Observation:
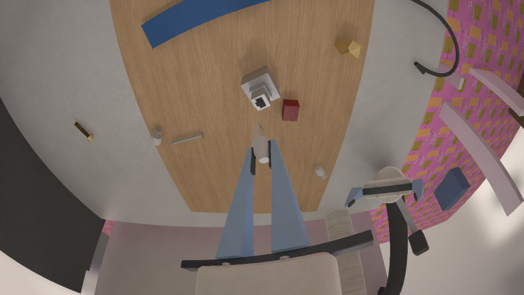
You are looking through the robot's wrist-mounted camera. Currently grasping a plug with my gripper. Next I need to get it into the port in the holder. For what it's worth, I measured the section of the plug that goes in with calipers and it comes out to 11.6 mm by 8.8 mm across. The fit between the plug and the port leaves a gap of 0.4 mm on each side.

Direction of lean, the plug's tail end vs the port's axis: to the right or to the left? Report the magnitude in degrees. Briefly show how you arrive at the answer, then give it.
Leading end at (257, 127)
30 mm back along its center line: (263, 156)
If it were straight, that would be at (257, 150)
The difference has a component of 6.4 px to the right
At about 1.25 px/mm, that's 6.4 / 1.25 = 5.1 mm
Its tail end leans asin(5.1 / 30) = 10° that way, so its leading end points to the left
Final answer: 10 degrees right

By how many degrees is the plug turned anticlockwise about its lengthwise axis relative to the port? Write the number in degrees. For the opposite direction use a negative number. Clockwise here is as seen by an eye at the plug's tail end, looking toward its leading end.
0

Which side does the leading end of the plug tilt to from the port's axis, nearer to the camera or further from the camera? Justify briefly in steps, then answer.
Leading end at (257, 127)
30 mm back along its center line: (263, 156)
If it were straight, that would be at (257, 150)
The difference has a component of 6.9 px further from the camera
At about 0.88 px/mm, that's 6.9 / 0.88 = 7.8 mm
Its tail end leans asin(7.8 / 30) = 15° that way, so its leading end points nearer to the camera
Final answer: Nearer

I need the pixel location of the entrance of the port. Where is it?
(260, 102)

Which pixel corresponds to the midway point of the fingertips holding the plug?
(262, 145)

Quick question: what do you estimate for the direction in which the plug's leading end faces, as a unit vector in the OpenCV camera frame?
[-0.17, -0.84, 0.51]

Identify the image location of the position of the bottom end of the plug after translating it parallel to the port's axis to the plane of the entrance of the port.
(258, 104)
